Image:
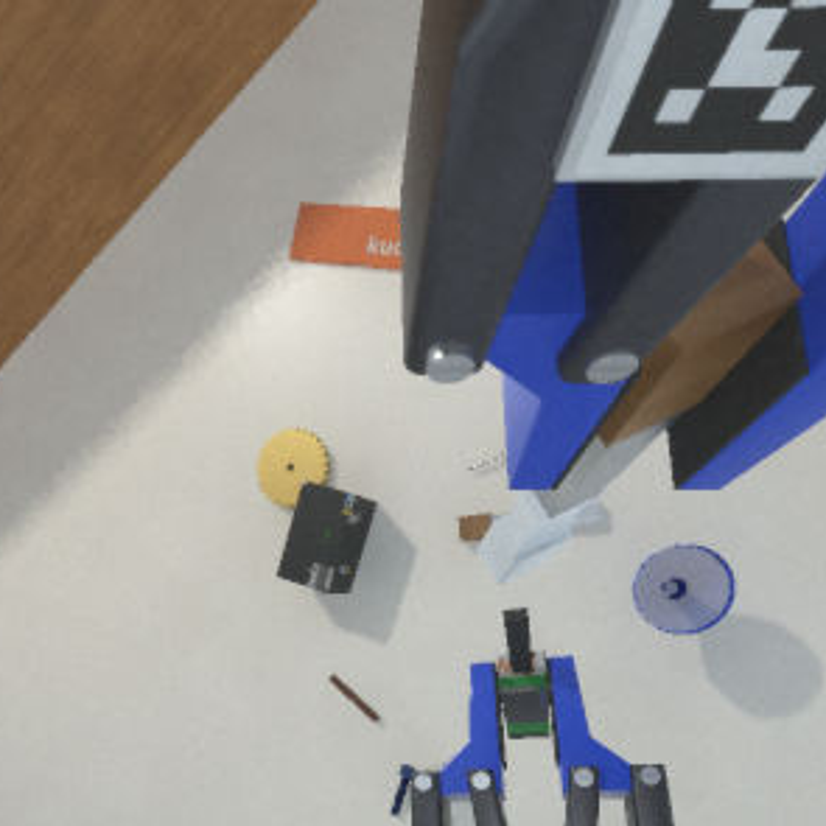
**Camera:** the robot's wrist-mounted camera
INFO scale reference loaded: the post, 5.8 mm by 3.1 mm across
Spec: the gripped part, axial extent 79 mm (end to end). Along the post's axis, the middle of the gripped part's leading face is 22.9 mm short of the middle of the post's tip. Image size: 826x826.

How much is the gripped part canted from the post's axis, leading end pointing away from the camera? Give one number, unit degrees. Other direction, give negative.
13

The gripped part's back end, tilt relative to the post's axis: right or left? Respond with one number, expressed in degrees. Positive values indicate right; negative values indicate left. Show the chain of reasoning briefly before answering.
Leading end at (512, 554)
50 mm back along its center line: (603, 434)
If it were straight, that would be at (494, 382)
The difference has a component of 102.4 px right
At about 7.18 px/mm, that's 102.4 / 7.18 = 14.3 mm
Its back end leans asin(14.3 / 50) = 17° that way, so its leading end points left
Answer: 17

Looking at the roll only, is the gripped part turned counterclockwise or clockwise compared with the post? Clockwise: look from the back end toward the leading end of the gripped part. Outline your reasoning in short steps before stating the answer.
Across its leading end, its midline runs from (501, 536) to (524, 573)
Matched to the post, that would run from (511, 533) to (513, 576)
So it's rolled about 27° counterclockwise
Answer: Counterclockwise

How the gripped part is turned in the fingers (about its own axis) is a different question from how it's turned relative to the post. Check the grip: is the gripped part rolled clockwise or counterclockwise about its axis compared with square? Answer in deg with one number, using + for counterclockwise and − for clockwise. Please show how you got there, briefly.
Across its leading end, its midline runs from (501, 536) to (524, 573)
Square in the fingers, that would run from (511, 533) to (513, 576)
So it's rolled about 27° counterclockwise
Answer: 27

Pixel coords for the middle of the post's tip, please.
(515, 614)

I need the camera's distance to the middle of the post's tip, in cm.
17.5 cm

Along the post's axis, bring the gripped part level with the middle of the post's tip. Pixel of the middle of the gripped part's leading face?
(517, 604)
